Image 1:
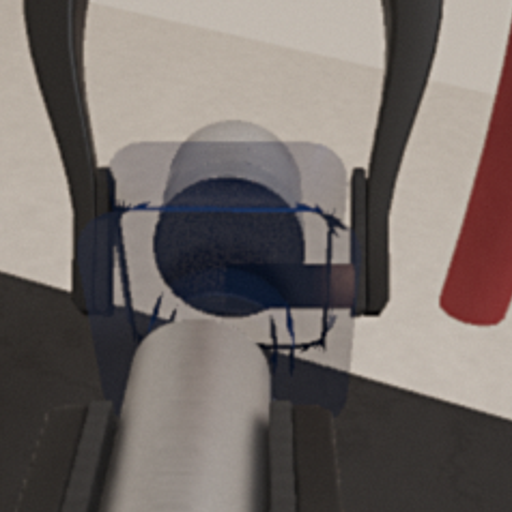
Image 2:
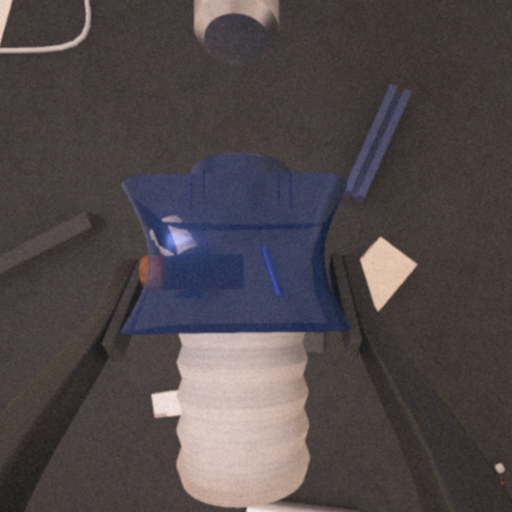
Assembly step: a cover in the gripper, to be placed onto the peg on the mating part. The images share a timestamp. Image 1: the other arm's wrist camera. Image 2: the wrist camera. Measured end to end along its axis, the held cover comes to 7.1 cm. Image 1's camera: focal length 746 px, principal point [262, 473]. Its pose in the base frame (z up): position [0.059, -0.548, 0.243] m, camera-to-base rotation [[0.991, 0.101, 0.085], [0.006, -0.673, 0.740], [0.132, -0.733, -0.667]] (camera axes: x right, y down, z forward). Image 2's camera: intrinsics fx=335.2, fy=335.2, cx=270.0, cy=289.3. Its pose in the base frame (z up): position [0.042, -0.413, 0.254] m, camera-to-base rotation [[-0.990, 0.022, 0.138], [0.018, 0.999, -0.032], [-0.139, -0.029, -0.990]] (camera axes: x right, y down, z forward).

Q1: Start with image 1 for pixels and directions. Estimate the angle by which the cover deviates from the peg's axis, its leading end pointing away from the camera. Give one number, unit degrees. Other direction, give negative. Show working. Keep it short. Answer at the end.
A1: Leading end at [220, 360]
50 mm back along its center line: [231, 223]
If it were straight, that would be at [231, 223]
The difference has a component of 0.0 px towards the camera
At about 4.45 px/mm, that's 0.0 / 4.45 = 0.0 mm
Its rear end leans asin(0.0 / 50) = 0° that way
Answer: 0
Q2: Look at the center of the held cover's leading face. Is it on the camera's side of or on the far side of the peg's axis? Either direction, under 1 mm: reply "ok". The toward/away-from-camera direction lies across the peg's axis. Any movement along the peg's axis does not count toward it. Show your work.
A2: Image 1: leading end at [220, 360], peg at [202, 368]
Image 2: leading end at [241, 175], peg at [237, 41]
Let g be the gap along the axis, d the offset away from image 1's camera, and s the offset to the right in image 1
s ≈ 2.5 mm
In image 1 it looks 1.8 mm out along the axis: 0.59 g - 0.81 d + 0.02 s = 1.8
In image 2 it looks 26.6 mm out along the axis: 0.77 g + 0.62 d + 0.14 s = 26.6
Solving: g = 22.6 mm, d = 14.3 mm
Answer: far side
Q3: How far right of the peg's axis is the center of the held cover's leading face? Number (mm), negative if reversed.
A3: +2.5
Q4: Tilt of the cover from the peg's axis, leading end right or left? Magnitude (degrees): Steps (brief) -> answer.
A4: Leading end at [220, 360]
50 mm back along its center line: [231, 223]
If it were straight, that would be at [231, 223]
The difference has a component of 0.0 px right
At about 4.71 px/mm, that's 0.0 / 4.71 = 0.0 mm
Its rear end leans asin(0.0 / 50) = 0° that way
Answer: 0°
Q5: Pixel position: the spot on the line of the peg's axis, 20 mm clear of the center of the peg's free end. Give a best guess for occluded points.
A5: [211, 289]
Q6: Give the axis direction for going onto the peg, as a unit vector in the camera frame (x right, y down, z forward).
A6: [-0.01, 0.69, -0.72]
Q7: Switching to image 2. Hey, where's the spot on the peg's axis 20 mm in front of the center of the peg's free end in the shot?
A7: [237, 135]
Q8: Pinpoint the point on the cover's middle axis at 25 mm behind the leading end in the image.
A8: [242, 276]
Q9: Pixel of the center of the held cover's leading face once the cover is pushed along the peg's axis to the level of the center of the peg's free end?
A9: [240, 88]
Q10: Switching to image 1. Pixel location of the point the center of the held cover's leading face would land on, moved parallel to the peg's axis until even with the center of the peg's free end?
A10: [212, 452]
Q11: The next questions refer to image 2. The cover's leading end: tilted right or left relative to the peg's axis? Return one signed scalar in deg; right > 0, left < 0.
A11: 0
